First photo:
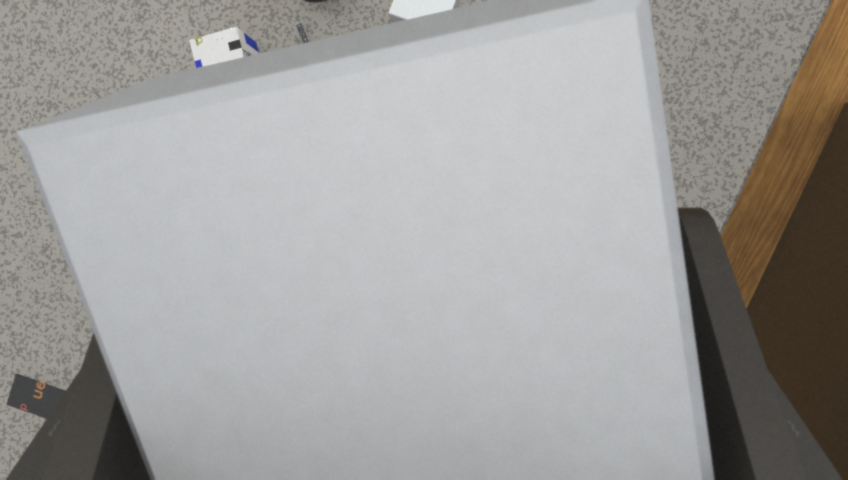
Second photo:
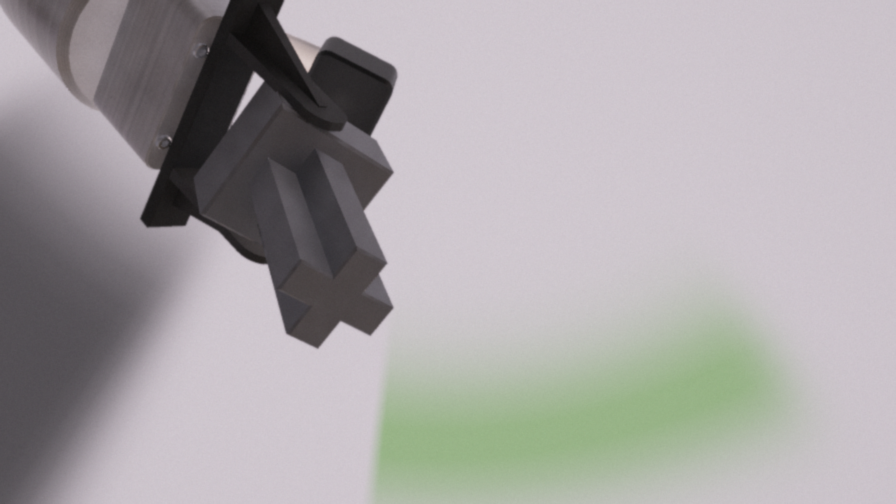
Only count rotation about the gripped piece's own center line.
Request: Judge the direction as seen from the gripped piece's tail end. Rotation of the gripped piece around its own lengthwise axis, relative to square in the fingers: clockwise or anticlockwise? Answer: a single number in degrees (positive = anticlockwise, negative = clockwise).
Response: 13
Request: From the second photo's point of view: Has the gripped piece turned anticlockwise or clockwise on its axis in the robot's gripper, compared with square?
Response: clockwise
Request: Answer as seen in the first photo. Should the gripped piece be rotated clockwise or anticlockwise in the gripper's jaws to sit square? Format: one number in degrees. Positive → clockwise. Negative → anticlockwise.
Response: 13
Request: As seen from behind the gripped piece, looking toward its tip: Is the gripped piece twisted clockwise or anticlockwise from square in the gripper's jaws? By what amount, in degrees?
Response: anticlockwise, 13°
